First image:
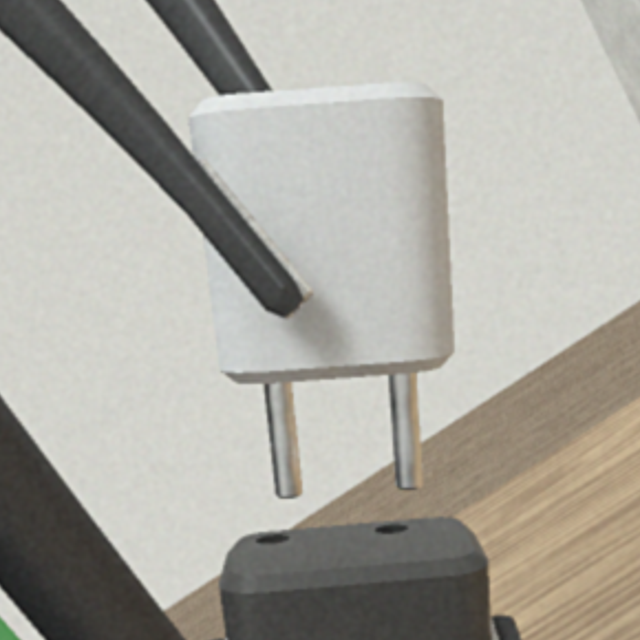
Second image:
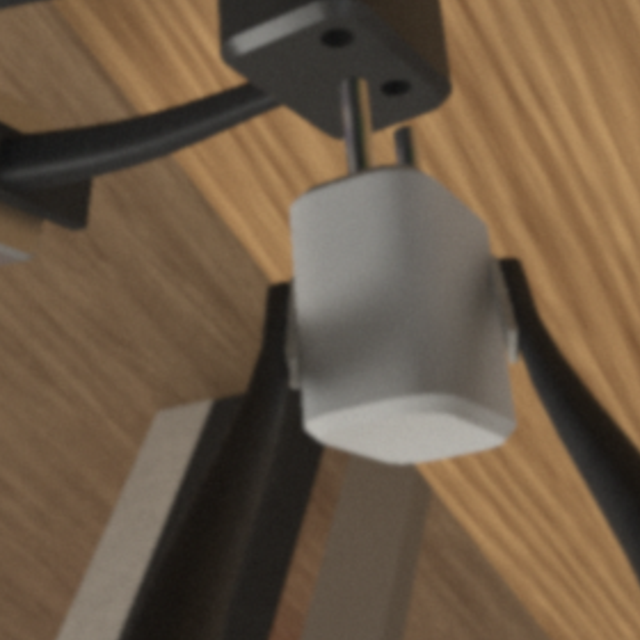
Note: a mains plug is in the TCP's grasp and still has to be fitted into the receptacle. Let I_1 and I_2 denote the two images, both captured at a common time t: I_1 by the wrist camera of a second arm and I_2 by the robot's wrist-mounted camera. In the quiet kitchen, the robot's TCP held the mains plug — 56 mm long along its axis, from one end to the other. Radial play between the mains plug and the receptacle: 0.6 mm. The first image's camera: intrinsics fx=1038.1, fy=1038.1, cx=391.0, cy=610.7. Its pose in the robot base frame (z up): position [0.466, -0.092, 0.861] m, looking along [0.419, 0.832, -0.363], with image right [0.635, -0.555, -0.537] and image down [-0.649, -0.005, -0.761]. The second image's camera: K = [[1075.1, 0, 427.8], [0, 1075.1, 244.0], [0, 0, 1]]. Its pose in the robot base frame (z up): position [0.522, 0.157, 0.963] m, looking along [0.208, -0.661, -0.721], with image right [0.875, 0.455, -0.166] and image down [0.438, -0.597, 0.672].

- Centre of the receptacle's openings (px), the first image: (332, 534)
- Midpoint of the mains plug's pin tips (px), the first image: (349, 492)
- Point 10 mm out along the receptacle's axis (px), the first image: (326, 472)
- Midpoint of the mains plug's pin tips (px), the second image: (380, 107)
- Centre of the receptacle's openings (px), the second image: (367, 64)
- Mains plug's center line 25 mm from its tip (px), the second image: (395, 245)
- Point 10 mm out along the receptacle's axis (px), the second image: (373, 116)
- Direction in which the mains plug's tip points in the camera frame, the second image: [-0.11, -0.92, 0.38]
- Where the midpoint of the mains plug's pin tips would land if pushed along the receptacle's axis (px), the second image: (376, 73)
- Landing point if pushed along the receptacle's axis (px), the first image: (352, 532)
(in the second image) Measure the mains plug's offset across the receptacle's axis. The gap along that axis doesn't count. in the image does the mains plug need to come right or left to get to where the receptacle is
left
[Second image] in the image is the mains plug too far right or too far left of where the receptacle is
too far right
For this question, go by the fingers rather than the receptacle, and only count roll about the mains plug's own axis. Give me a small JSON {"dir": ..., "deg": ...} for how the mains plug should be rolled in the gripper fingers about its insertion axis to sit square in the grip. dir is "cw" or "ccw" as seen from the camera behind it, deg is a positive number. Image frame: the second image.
{"dir": "cw", "deg": 24.3}
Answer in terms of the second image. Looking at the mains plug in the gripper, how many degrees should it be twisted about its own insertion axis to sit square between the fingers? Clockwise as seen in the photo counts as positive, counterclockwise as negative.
24.3°
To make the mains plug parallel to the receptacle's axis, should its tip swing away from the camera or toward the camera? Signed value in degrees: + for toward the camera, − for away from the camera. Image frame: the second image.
0.0
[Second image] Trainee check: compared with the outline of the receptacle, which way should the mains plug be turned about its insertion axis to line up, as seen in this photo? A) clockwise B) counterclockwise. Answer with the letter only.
B
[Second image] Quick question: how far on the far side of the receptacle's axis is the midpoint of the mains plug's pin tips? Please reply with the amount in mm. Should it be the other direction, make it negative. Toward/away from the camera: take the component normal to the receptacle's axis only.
+3.1
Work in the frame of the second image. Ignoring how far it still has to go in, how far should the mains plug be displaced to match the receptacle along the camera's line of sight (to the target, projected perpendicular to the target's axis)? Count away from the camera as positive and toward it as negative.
-3.1 mm
